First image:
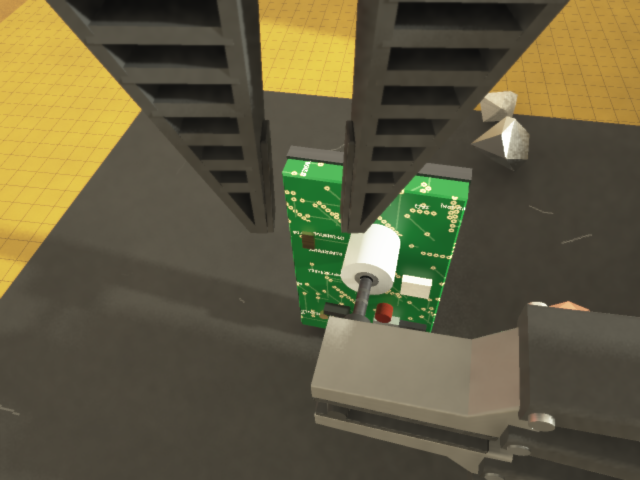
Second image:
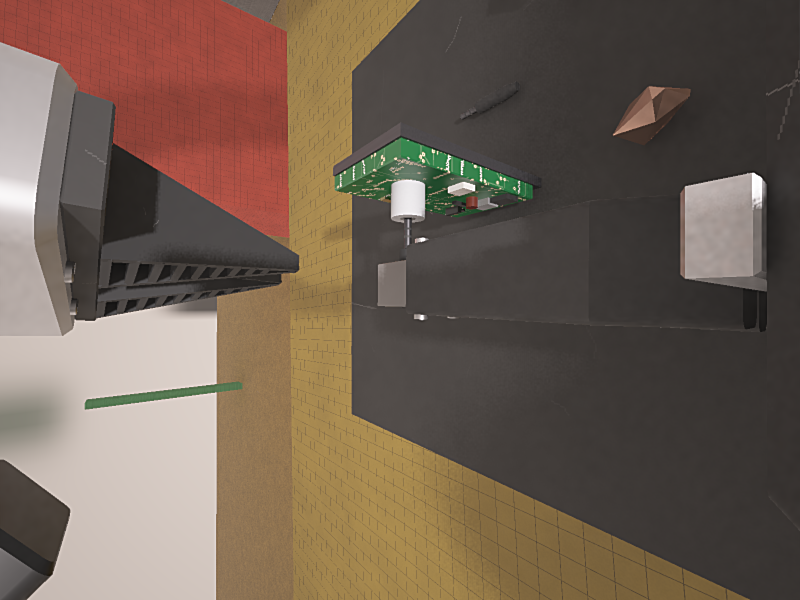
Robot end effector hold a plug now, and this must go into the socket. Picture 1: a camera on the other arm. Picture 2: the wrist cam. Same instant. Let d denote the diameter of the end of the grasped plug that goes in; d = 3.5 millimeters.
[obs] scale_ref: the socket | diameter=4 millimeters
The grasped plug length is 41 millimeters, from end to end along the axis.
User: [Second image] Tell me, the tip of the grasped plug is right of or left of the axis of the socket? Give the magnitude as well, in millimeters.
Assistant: 0 mm

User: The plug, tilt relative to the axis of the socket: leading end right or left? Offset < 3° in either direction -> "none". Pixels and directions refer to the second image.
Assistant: none
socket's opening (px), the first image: [366, 279]
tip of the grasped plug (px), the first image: [366, 279]
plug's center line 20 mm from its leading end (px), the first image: [353, 340]
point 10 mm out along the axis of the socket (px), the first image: [360, 308]
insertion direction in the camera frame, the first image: [0.24, -0.75, 0.61]
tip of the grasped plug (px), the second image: [407, 219]
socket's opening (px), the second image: [407, 218]
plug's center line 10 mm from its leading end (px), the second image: [407, 241]
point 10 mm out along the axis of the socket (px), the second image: [407, 240]
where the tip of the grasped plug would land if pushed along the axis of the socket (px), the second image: [407, 218]
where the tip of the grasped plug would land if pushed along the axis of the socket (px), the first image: [366, 279]
